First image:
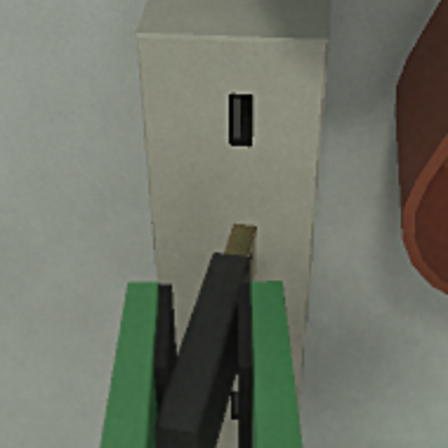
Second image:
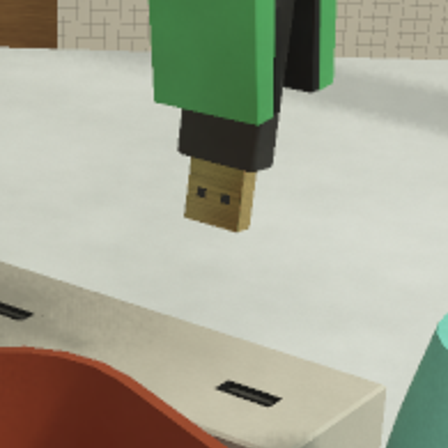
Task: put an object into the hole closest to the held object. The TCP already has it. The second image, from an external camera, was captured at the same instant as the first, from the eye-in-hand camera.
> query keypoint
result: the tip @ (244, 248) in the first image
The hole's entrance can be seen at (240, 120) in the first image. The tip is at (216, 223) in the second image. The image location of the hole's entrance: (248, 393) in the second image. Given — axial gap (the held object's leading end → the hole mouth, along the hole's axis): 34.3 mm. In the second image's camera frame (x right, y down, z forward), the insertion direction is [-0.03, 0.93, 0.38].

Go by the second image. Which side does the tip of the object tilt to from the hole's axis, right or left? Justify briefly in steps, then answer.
Tip at (216, 223)
10 mm back along its center line: (222, 171)
If it were straight, that would be at (219, 172)
The difference has a component of 3.5 px right
At about 5.46 px/mm, that's 3.5 / 5.46 = 0.6 mm
Its back end leans asin(0.6 / 10) = 3° that way, so its tip points left
Final answer: Left
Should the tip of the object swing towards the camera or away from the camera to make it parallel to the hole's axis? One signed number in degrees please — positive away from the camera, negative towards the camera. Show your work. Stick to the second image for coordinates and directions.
Tip at (216, 223)
10 mm back along its center line: (222, 171)
If it were straight, that would be at (219, 172)
The difference has a component of 1.4 px away from the camera
At about 1.7 px/mm, that's 1.4 / 1.7 = 0.8 mm
Its back end leans asin(0.8 / 10) = 5° that way, so its tip points towards the camera
Final answer: 5
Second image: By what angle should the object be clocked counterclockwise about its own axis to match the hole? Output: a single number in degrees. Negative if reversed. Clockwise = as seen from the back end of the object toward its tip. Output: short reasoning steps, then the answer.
Across its tip, its midline runs from (189, 215) to (243, 231)
Matched to the hole, that would run from (189, 215) to (243, 231)
So it's rolled about 0°
Final answer: 0
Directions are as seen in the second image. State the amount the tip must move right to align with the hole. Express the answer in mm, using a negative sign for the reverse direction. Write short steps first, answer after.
Tip at (216, 223), hole at (248, 393)
Gap along the axis ≈ 34.3 mm
Pushed straight in, it lands at (207, 390)
Its miss has a component of 41.3 px left
Scale that way ≈ 5.18 px/mm
Offset = 41.3 / 5.18 = 8.0 mm
Final answer: 8.0
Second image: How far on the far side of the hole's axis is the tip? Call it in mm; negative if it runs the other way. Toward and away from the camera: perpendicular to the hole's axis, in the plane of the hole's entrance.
0.4
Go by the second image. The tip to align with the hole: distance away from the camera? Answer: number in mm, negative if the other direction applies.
-0.4
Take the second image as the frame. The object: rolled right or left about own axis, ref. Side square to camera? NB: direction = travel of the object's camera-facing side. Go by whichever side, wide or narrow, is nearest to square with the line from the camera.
Left
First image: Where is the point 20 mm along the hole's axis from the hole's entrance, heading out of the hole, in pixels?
(231, 174)
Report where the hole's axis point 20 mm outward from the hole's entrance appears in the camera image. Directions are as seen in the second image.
(254, 298)
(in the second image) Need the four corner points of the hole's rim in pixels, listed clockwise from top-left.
(213, 388), (228, 379), (283, 398), (268, 407)
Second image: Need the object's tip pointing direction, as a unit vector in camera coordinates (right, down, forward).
[-0.10, 0.95, 0.30]
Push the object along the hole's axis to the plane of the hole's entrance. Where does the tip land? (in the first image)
(258, 149)
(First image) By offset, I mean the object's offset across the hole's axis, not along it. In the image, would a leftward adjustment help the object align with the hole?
Yes
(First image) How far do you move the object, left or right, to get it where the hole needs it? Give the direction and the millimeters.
4.7 mm left
